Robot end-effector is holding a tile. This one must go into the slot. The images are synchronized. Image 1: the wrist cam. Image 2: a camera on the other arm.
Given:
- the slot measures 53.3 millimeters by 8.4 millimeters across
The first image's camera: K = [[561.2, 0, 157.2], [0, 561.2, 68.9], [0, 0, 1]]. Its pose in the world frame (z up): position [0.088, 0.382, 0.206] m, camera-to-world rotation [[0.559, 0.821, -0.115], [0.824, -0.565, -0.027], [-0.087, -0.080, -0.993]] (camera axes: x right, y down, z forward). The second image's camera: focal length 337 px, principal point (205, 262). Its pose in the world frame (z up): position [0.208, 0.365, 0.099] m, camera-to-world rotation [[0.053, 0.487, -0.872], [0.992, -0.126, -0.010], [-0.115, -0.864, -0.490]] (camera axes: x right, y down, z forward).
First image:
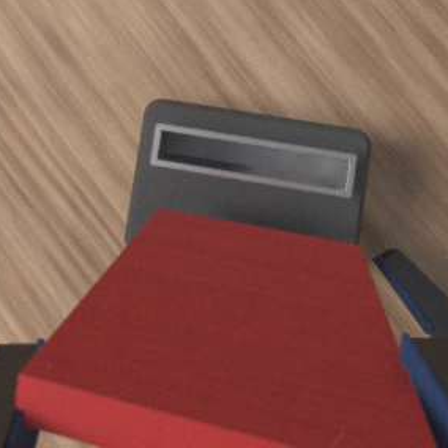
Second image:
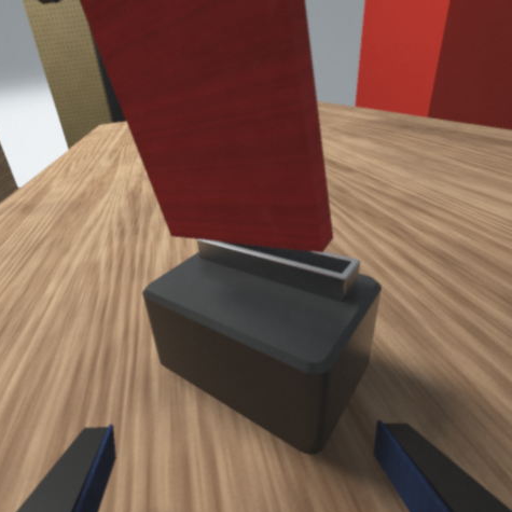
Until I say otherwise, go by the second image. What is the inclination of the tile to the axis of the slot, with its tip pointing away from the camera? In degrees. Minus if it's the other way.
2
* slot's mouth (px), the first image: (252, 160)
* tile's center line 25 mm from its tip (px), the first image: (246, 275)
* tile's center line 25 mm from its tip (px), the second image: (216, 152)
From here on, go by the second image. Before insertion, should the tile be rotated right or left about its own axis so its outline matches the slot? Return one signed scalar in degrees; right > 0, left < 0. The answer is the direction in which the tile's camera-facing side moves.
-1
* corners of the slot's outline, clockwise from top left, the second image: (202, 237), (216, 229), (352, 260), (341, 273)
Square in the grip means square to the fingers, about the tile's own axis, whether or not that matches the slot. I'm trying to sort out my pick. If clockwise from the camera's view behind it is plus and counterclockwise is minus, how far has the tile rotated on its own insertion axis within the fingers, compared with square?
8°
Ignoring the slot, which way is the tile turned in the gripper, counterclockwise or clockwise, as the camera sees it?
It's turned clockwise in the gripper.
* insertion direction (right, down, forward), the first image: [0.09, 0.08, 0.99]
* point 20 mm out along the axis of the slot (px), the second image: (267, 191)
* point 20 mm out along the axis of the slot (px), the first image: (258, 166)
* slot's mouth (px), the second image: (268, 247)
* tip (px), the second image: (240, 237)
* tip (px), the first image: (253, 238)
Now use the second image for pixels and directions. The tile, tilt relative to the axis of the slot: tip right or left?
right
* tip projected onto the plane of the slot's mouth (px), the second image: (242, 274)
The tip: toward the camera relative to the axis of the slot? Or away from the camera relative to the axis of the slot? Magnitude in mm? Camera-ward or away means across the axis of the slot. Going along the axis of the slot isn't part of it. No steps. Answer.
16.9 mm toward
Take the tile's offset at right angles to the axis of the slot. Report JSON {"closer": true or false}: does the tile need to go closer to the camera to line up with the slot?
{"closer": false}
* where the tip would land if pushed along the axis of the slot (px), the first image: (250, 228)
